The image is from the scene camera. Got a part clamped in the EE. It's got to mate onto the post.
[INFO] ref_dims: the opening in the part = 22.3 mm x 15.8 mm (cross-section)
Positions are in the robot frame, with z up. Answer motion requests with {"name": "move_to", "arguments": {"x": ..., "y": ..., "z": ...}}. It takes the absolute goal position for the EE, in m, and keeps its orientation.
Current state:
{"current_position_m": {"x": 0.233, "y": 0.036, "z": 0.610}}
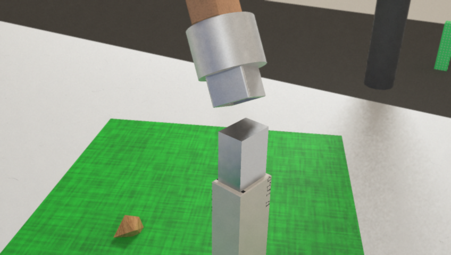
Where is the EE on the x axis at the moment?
0.233 m

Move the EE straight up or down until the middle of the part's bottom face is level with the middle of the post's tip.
{"name": "move_to", "arguments": {"x": 0.233, "y": 0.036, "z": 0.600}}
